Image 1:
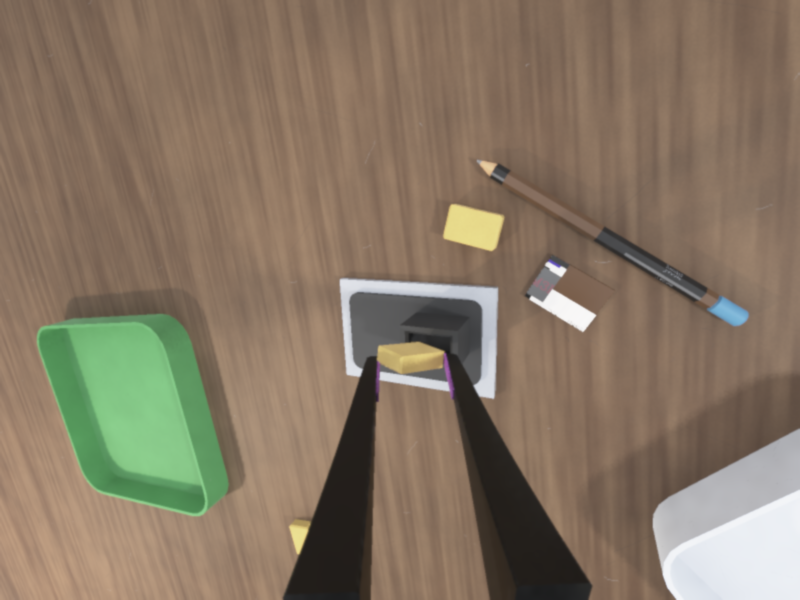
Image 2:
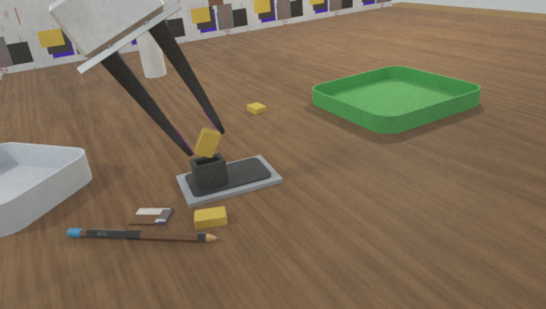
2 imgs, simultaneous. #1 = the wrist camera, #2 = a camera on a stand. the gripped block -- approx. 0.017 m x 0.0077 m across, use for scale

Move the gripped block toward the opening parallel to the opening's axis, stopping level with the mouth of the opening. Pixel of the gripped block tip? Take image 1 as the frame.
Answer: (436, 349)

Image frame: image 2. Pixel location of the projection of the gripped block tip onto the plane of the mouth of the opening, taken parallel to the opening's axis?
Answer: (203, 160)

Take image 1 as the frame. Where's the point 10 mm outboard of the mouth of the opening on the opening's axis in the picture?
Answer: (421, 355)

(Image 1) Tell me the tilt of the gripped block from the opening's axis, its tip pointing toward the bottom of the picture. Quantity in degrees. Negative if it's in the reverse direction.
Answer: +10.1

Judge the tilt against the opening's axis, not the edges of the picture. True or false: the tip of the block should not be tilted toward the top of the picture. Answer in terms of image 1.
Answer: False

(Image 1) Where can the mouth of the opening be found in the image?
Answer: (428, 347)

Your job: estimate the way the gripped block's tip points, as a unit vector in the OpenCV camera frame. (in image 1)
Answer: [0.76, 0.00, 0.65]

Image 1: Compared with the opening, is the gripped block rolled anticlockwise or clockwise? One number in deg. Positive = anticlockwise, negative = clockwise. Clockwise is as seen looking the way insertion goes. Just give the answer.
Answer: -2.6

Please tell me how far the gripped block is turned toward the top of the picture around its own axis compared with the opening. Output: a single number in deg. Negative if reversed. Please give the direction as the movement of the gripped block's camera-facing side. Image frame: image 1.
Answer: -2.6

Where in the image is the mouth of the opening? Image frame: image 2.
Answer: (207, 160)

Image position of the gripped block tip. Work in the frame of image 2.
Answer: (202, 154)

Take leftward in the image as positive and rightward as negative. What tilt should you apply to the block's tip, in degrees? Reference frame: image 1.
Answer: 27.0°

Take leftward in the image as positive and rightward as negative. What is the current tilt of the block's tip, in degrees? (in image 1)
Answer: -27.0°

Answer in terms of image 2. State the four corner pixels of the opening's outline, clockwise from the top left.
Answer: (194, 160), (216, 154), (220, 159), (197, 165)

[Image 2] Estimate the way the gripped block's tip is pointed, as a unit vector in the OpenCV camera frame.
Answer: [-0.41, 0.82, 0.40]

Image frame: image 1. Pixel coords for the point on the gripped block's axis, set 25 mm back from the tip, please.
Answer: (390, 359)

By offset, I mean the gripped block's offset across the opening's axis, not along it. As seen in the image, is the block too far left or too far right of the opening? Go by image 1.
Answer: Too far right

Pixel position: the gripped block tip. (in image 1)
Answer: (431, 354)

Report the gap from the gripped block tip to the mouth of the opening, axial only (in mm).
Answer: 6.5 mm

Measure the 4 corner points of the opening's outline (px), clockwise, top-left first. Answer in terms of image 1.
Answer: (407, 333), (449, 338), (449, 362), (408, 356)

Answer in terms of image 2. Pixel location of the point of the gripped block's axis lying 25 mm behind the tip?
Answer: (211, 132)
